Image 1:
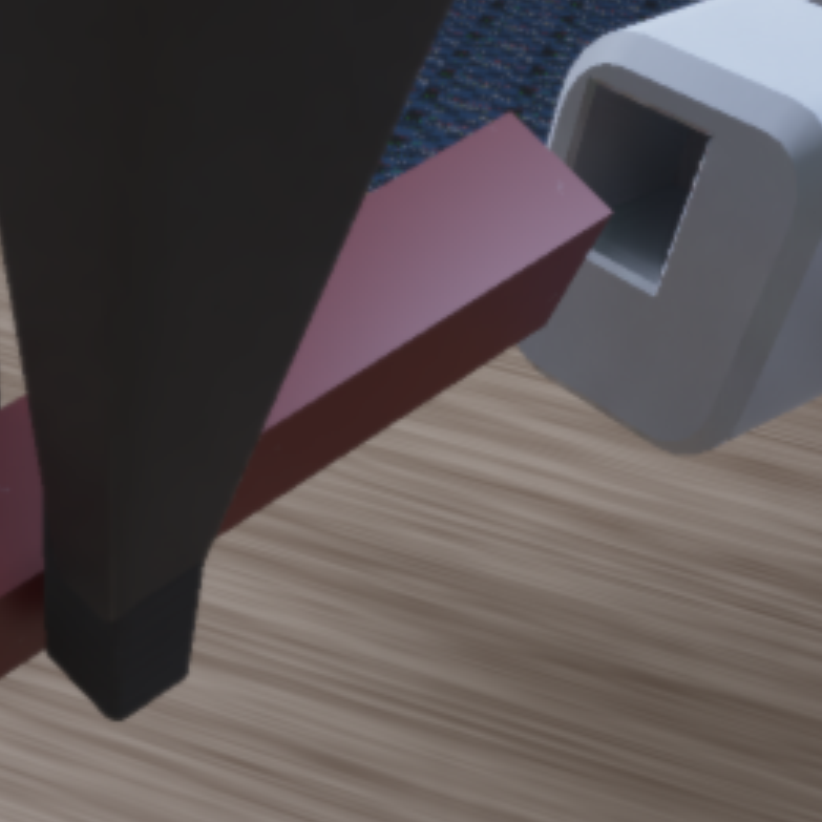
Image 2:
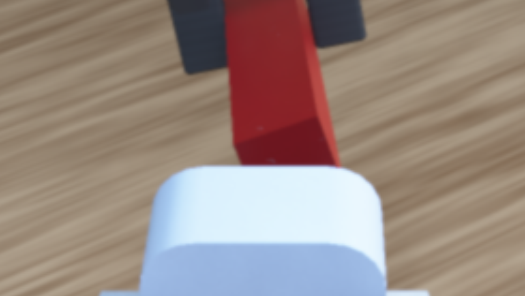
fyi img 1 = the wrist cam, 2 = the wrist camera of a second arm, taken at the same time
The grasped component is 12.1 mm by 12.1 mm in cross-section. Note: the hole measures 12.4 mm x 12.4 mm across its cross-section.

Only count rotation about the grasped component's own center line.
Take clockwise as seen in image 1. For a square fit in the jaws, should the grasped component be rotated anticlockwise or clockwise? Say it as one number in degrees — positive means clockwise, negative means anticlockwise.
-8

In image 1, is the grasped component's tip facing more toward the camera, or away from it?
Away

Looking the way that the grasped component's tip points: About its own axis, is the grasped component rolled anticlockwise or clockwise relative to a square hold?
Clockwise

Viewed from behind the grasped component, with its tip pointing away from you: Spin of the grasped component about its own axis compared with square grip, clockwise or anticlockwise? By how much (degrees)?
Clockwise, 8 deg
